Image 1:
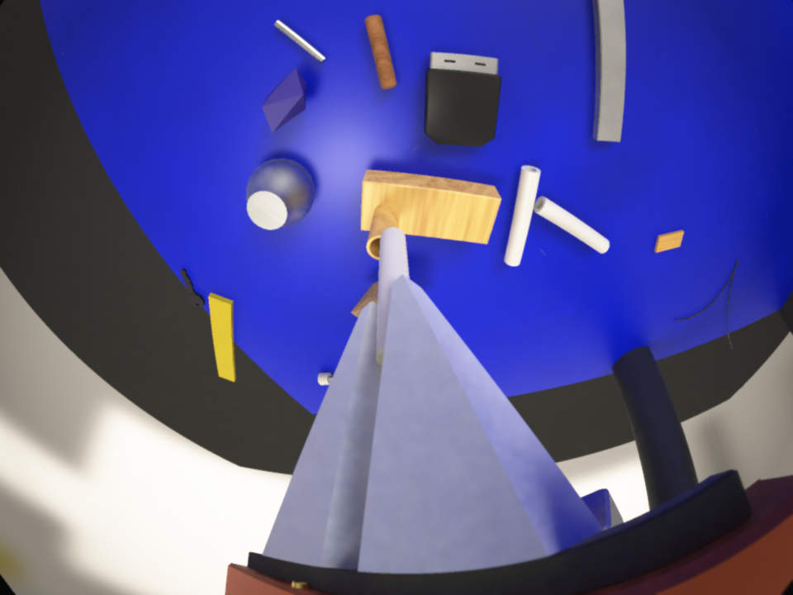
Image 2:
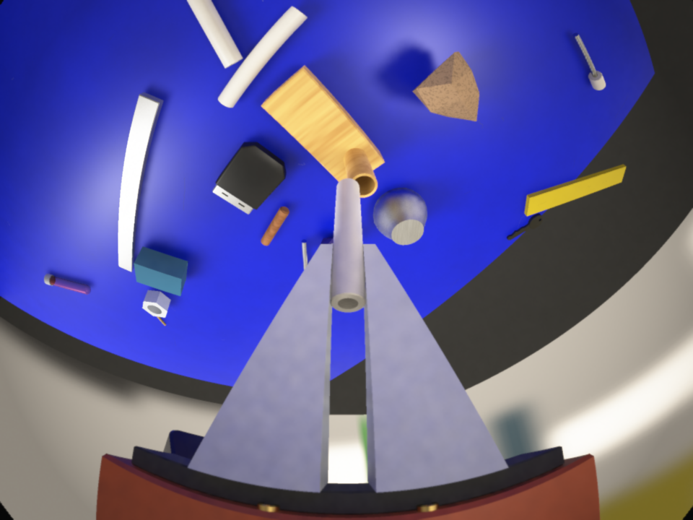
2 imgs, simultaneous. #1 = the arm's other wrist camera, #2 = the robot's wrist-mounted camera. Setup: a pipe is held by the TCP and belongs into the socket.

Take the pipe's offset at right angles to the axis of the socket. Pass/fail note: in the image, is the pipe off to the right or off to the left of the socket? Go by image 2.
Off to the left
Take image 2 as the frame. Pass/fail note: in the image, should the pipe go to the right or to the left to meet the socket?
To the right
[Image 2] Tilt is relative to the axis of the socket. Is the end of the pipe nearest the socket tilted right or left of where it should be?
right
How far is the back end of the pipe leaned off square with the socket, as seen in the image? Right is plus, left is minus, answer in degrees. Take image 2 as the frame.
-6°
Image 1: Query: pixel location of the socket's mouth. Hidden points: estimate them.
(381, 248)
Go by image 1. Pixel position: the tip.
(392, 238)
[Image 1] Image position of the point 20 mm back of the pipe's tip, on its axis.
(393, 262)
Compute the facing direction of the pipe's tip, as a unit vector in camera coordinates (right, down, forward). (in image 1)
[-0.03, -0.63, 0.78]
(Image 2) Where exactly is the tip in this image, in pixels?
(348, 187)
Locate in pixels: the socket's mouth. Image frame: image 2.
(363, 185)
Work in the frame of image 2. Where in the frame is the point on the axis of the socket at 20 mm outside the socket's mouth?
(370, 208)
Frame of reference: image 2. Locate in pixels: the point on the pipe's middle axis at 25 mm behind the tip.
(348, 218)
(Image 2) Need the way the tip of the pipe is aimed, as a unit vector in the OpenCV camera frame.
[0.00, -0.72, 0.69]
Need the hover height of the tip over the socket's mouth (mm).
0.8
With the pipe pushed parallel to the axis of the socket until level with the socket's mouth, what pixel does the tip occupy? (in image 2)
(347, 187)
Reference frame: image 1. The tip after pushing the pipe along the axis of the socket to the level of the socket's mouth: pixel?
(392, 237)
